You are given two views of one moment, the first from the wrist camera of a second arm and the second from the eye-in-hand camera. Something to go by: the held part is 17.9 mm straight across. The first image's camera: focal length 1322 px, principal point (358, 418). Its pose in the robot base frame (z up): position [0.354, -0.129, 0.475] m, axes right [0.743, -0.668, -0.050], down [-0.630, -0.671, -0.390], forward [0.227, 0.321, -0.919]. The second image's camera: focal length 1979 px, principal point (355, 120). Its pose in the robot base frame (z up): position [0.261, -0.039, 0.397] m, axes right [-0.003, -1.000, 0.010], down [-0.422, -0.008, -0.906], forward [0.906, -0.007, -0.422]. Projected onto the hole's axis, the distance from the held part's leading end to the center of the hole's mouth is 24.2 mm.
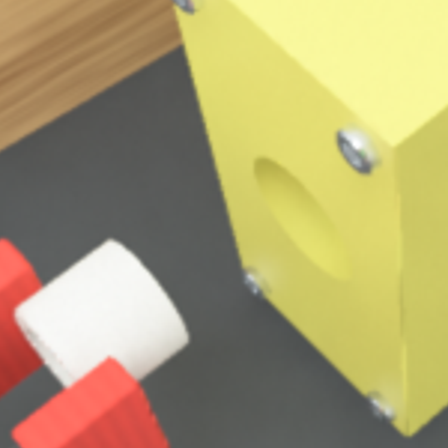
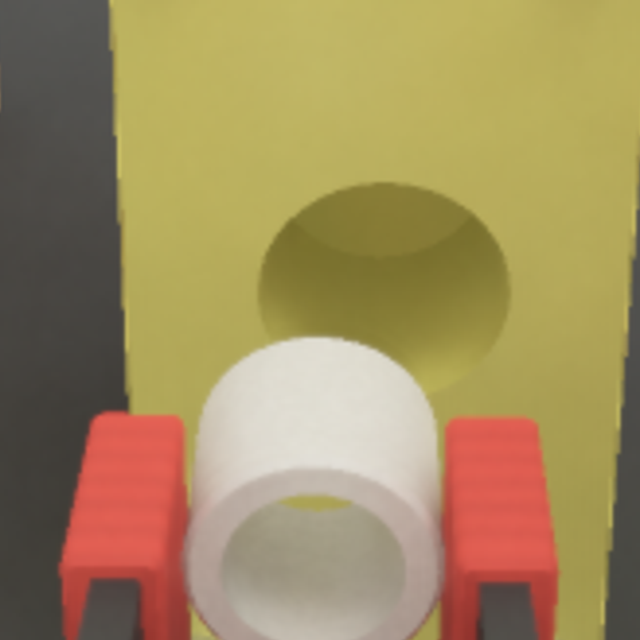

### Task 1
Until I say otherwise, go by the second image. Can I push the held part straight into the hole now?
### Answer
Not yet. Shift the held part 5.3 mm to the right. Then push it straight in.
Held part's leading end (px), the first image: (147, 293)
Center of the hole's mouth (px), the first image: (302, 219)
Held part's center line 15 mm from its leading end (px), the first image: (62, 357)
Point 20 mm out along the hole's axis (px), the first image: (195, 303)
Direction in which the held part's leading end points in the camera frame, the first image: [0.75, -0.61, 0.26]
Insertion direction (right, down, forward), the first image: [0.75, -0.63, 0.23]
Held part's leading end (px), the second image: (317, 441)
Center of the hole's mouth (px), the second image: (384, 294)
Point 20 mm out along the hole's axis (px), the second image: (387, 424)
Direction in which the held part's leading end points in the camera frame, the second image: [0.00, -0.39, 0.92]
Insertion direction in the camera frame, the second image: [0.00, -0.42, 0.91]
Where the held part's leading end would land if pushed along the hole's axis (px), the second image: (322, 281)
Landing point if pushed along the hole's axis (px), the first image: (277, 192)

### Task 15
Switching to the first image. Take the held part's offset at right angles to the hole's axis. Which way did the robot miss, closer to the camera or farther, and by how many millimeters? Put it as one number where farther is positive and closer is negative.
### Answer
+1.5 mm
